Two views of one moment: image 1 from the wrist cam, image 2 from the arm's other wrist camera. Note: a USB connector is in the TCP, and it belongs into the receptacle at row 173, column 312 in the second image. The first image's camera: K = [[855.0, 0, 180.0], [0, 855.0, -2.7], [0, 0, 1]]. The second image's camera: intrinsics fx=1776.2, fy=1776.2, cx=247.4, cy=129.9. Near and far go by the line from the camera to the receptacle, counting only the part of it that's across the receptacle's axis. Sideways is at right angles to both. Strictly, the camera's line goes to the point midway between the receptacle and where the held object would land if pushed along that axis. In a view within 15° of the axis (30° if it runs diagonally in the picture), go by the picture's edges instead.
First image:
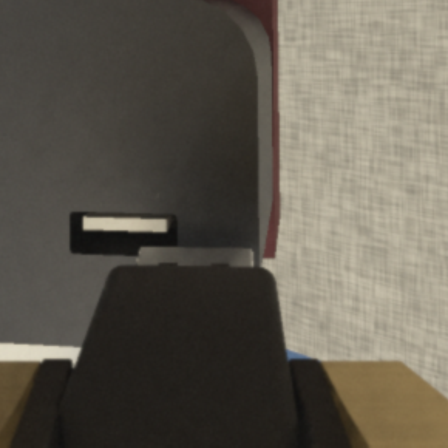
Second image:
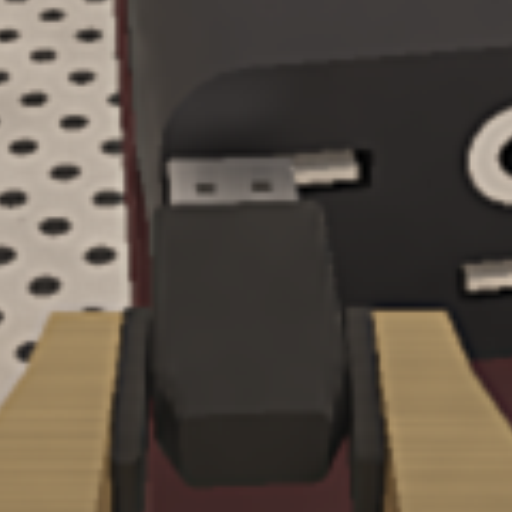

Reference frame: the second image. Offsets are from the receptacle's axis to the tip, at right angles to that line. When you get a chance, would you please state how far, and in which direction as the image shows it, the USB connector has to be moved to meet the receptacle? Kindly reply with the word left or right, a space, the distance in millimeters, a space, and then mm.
right 7.8 mm
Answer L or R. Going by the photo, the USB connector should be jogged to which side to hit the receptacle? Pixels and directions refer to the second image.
R
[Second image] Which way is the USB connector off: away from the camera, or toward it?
toward
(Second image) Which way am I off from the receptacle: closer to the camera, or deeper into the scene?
Closer to the camera.
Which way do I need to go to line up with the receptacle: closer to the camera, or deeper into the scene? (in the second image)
Deeper into the scene.
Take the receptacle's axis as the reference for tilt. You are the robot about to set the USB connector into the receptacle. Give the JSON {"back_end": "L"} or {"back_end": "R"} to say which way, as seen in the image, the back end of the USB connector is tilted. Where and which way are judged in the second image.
{"back_end": "L"}
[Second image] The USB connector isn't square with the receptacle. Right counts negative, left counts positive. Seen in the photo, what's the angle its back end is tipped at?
4°
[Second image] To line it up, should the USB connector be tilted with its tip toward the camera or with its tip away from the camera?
Tilt it 4° with its tip toward the camera.
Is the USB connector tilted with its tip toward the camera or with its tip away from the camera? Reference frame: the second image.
It's tilted 4° with its tip away from the camera.
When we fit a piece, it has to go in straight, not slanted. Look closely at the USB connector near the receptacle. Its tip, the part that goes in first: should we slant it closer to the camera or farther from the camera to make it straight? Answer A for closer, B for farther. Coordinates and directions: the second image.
A
